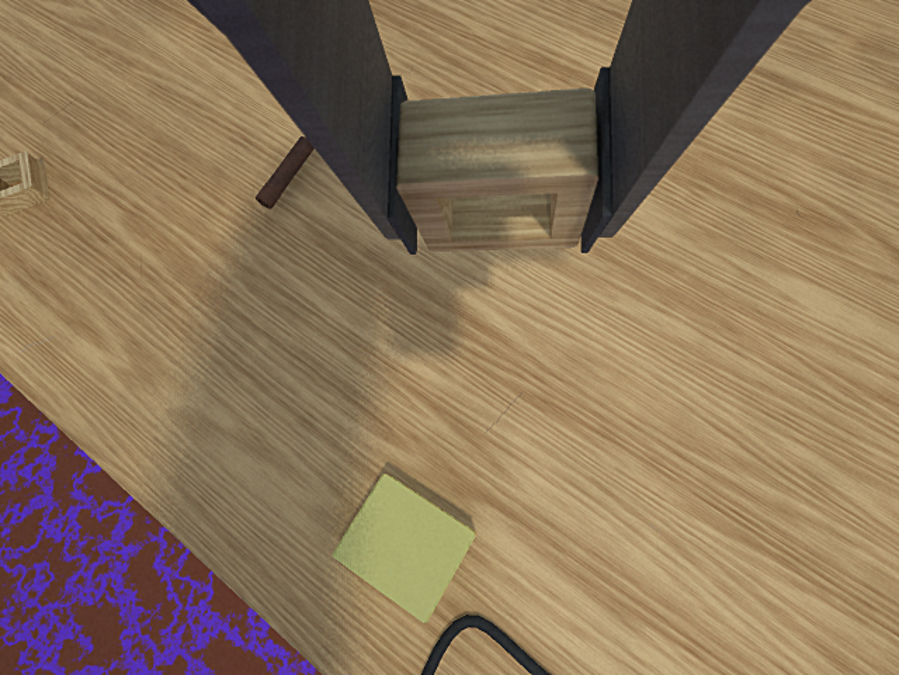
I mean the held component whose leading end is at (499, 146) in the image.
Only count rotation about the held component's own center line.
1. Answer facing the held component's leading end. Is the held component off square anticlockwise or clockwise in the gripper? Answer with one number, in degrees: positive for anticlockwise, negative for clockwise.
-3

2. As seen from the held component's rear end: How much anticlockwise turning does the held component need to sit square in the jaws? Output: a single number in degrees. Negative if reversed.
-3

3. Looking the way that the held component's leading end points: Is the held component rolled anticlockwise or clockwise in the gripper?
anticlockwise
